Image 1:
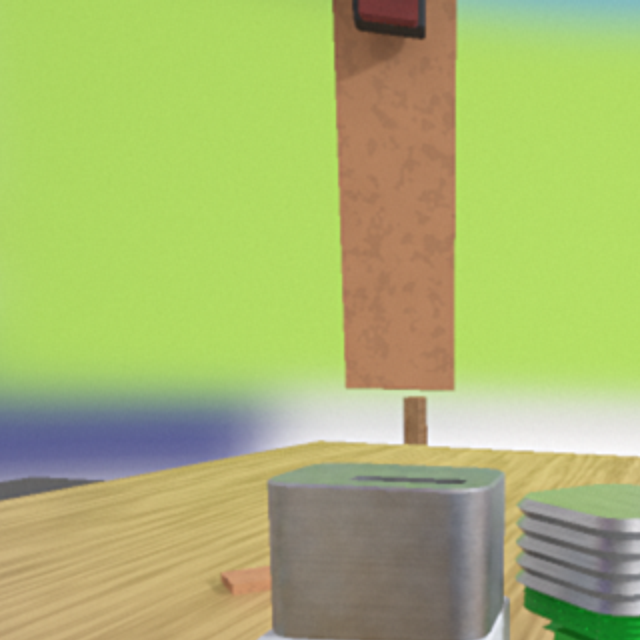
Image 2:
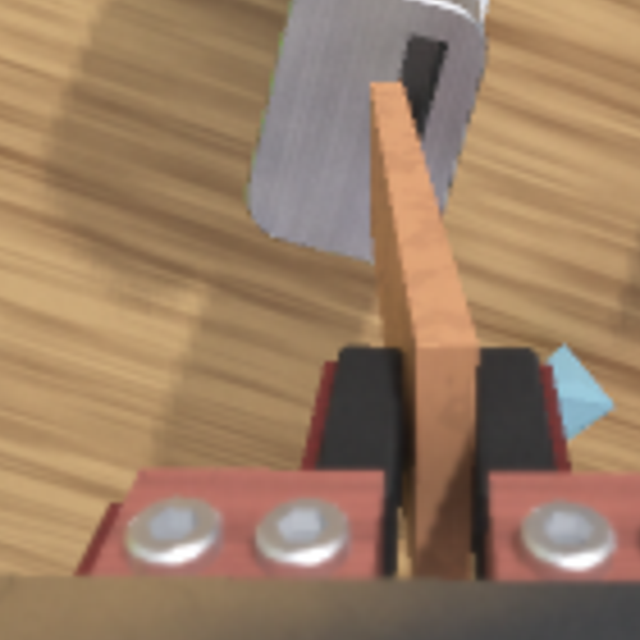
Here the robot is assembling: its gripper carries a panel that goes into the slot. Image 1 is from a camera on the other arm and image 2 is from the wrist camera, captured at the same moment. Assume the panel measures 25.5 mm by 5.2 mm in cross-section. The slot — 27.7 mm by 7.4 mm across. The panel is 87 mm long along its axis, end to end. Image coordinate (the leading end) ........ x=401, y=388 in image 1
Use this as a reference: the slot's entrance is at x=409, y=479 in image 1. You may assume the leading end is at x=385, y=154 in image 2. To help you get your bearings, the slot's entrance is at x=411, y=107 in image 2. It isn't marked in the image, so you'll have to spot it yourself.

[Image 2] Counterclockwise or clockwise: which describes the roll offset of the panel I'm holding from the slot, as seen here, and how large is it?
Counterclockwise, 14°.

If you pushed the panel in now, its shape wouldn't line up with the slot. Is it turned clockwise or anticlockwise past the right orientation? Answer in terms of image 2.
It's turned anticlockwise past it.

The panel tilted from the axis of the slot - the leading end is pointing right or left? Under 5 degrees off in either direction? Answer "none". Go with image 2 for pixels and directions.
Left

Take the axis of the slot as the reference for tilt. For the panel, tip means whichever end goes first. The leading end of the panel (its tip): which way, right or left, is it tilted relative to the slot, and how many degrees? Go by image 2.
Left, 7°

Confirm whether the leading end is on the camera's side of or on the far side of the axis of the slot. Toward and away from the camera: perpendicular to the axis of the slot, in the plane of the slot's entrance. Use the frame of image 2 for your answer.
Far side

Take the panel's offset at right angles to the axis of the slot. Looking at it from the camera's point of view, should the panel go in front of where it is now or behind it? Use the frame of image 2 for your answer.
front
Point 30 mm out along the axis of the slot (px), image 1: x=408, y=356
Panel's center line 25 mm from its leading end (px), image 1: x=399, y=283
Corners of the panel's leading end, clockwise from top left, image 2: x=370, y=81, x=401, y=80, x=400, y=224, x=370, y=225
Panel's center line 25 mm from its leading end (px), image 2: x=395, y=209
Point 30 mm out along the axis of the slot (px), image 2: x=404, y=159
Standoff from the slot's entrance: 22.2 mm
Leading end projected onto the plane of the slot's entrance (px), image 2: x=392, y=116
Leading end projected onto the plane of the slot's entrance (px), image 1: x=402, y=477
